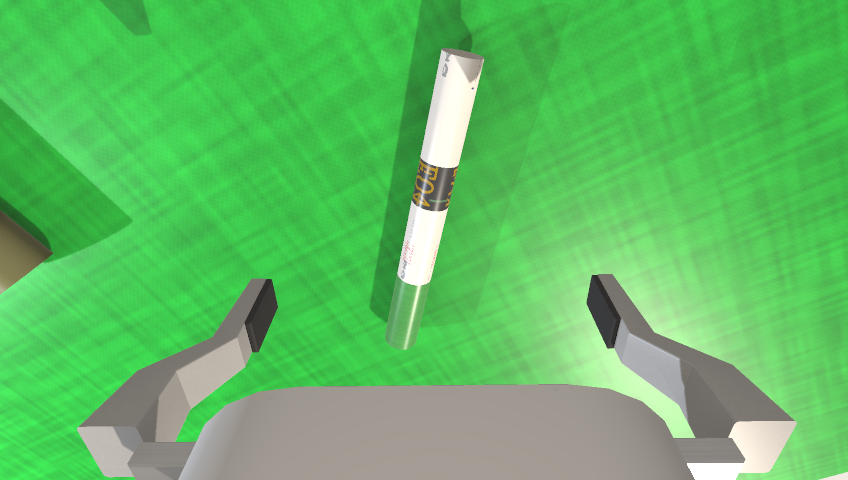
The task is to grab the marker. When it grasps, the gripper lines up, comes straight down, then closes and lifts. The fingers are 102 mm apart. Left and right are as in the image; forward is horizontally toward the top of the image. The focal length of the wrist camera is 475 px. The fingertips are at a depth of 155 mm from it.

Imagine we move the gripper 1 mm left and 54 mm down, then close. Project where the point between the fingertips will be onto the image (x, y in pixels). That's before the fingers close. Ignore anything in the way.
[428, 214]

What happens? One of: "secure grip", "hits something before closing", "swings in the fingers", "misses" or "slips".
slips

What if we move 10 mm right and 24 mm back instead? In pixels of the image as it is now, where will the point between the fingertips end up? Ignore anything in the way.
[458, 347]

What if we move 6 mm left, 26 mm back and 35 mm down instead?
[416, 290]

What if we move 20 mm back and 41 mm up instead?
[431, 438]

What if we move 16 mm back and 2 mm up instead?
[430, 332]

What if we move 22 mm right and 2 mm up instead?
[500, 294]

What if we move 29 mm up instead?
[432, 354]

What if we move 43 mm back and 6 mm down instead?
[430, 372]
